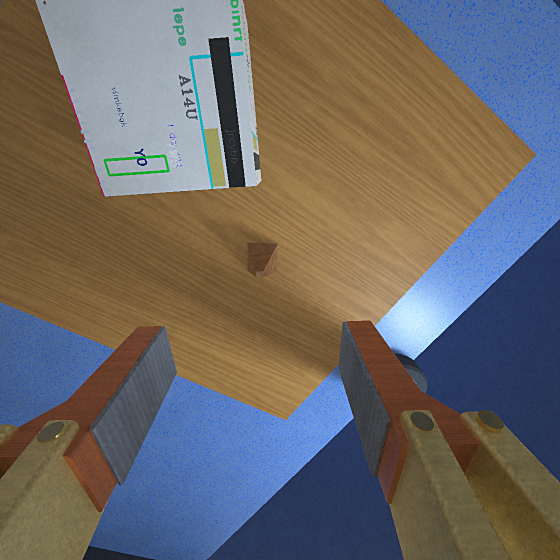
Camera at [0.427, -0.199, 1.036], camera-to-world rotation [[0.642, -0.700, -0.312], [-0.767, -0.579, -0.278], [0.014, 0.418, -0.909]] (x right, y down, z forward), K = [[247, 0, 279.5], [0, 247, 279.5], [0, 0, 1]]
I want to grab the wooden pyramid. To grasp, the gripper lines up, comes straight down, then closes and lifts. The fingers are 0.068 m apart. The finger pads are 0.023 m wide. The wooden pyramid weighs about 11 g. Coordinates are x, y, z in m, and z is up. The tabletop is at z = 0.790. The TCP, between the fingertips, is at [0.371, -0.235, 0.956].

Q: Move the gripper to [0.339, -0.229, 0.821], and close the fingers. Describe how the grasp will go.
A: It's held firmly, and lifts cleanly.
